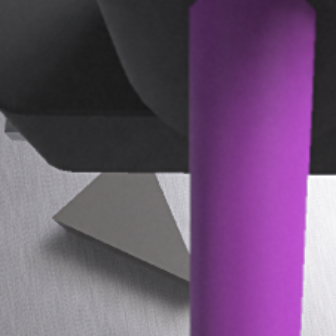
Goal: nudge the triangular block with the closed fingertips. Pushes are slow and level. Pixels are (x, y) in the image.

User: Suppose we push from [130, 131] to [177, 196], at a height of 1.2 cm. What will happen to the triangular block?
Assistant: It slides, and turns clockwise by about 40° (seen from above).
